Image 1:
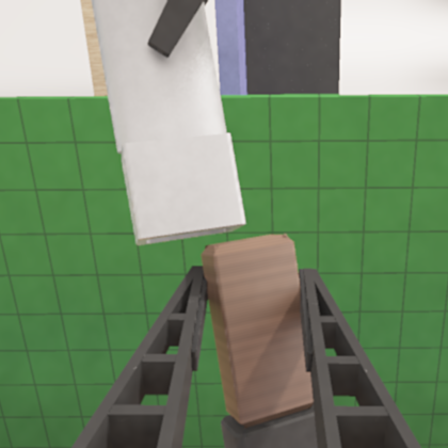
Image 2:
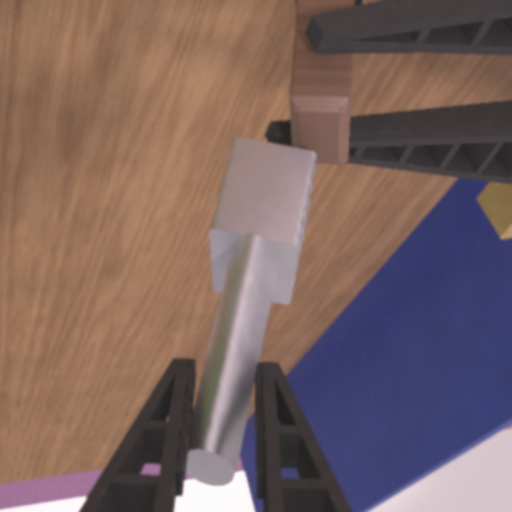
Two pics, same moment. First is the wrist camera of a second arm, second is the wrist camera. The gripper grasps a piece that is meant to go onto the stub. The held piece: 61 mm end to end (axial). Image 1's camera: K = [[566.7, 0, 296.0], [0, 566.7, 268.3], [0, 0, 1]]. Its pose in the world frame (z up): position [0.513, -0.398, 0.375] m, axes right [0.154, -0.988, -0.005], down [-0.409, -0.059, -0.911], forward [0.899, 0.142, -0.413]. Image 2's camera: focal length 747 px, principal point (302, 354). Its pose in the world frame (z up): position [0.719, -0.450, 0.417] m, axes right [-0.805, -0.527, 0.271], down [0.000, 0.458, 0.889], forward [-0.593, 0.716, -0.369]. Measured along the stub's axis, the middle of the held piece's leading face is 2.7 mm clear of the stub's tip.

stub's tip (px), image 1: (245, 239)
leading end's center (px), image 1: (189, 235)
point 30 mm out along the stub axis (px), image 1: (225, 106)
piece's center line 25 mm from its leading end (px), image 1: (171, 130)
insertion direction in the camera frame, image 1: [0.14, 0.98, 0.12]
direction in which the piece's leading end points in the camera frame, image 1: [0.17, 0.99, 0.01]
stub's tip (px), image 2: (319, 139)
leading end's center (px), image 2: (272, 180)
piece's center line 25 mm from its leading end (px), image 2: (248, 287)
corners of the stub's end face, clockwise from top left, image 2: (294, 108), (344, 109), (342, 167), (297, 165)
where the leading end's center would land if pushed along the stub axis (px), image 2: (273, 170)
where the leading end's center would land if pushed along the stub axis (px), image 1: (191, 246)
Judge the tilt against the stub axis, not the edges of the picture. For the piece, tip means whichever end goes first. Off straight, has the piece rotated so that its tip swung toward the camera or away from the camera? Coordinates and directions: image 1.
Toward the camera
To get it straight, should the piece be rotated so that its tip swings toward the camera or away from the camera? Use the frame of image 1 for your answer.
Away from the camera
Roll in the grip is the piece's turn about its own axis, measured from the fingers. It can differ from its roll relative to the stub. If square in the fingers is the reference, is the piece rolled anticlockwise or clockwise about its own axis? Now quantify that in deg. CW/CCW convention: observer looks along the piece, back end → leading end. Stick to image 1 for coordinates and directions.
2 degrees anticlockwise
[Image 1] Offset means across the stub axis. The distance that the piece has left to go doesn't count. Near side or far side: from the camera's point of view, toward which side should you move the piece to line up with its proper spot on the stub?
Near side
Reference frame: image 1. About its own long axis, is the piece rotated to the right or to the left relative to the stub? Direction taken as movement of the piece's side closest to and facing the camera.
left
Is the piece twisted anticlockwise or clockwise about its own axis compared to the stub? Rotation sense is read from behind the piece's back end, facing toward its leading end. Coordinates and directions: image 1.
clockwise
